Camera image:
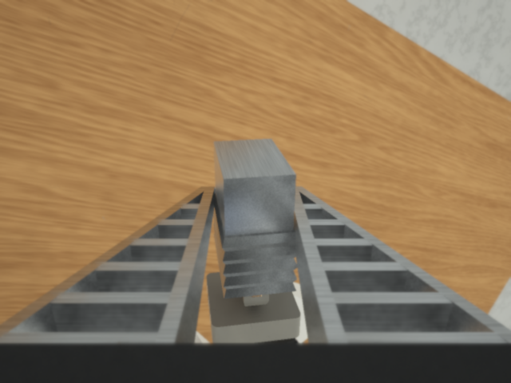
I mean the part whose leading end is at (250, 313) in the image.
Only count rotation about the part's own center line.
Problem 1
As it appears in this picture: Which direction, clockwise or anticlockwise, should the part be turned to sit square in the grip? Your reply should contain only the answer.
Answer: Clockwise

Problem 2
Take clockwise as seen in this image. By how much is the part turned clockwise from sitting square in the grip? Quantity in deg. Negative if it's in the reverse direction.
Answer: -9.3
